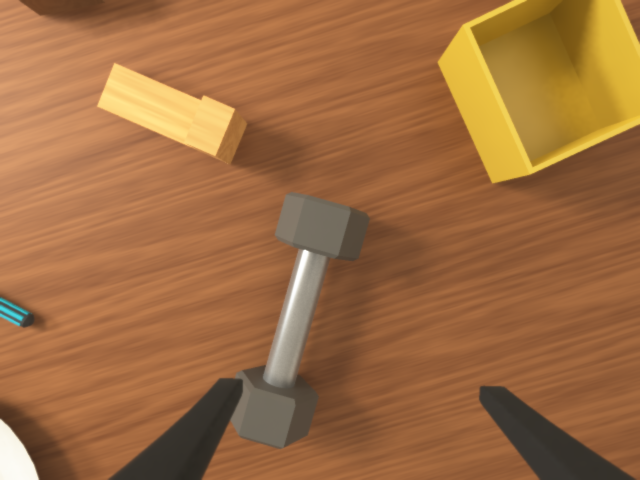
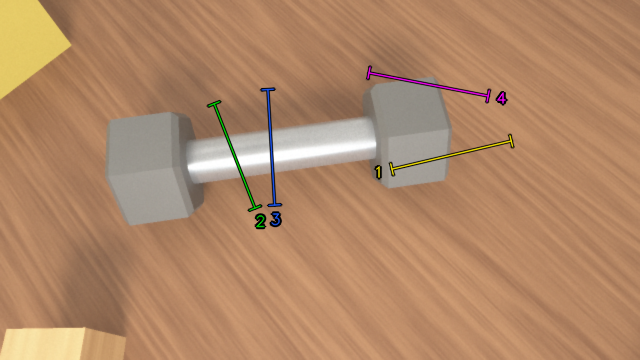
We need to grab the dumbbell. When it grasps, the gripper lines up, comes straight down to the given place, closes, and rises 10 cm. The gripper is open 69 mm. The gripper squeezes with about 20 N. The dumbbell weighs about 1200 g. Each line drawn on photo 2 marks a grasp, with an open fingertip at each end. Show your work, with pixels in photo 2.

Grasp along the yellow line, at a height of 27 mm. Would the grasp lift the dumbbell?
Open fingertips: [391, 169] and [511, 141]
Way in: a finger hits the dumbbell at [395, 146].
Answer: No
